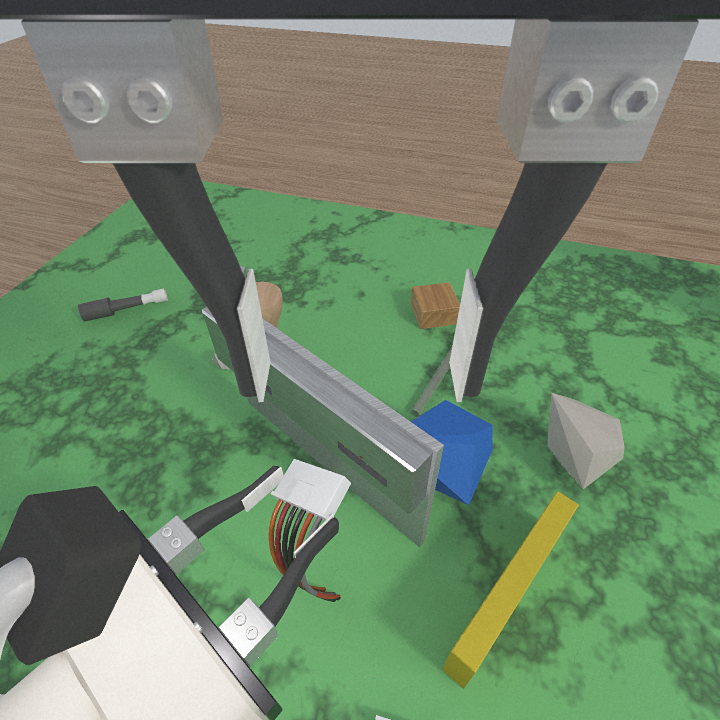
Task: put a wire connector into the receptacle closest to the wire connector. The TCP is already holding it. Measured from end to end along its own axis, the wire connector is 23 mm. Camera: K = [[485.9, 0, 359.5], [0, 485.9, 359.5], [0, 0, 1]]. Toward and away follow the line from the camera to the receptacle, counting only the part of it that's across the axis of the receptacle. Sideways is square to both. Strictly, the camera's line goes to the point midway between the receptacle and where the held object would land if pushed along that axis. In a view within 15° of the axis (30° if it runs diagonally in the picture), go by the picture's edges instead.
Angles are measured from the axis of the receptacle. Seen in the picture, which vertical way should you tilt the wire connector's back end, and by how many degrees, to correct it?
Up, 17.6°
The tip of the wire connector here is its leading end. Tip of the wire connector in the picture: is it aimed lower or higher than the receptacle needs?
higher
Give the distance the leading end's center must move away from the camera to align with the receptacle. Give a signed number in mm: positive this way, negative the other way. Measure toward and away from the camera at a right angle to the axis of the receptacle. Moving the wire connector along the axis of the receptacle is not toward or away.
13.0
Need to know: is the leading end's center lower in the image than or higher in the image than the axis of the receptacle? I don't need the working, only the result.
higher
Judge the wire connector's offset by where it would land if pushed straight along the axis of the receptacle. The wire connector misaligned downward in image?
No
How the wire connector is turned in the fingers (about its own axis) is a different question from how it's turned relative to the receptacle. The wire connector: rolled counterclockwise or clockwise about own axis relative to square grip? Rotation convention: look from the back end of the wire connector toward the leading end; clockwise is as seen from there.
counterclockwise
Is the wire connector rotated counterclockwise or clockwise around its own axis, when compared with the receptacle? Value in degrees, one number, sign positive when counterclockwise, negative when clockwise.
22.0
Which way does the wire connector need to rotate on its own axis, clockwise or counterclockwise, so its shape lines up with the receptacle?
clockwise
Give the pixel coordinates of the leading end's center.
(321, 470)
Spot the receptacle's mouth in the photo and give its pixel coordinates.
(361, 463)
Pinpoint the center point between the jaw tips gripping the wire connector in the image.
(307, 495)
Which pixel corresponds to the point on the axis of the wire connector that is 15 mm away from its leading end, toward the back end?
(307, 494)
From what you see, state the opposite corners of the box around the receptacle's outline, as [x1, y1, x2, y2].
[337, 440, 387, 487]
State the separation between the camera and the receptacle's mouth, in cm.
29.4 cm
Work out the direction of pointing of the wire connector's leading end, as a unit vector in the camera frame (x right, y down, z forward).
[0.46, -0.78, 0.42]
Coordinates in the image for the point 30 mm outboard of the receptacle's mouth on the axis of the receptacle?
(325, 498)
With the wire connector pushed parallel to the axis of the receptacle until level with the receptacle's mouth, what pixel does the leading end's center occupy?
(353, 441)
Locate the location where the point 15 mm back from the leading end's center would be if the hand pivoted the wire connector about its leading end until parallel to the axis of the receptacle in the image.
(301, 488)
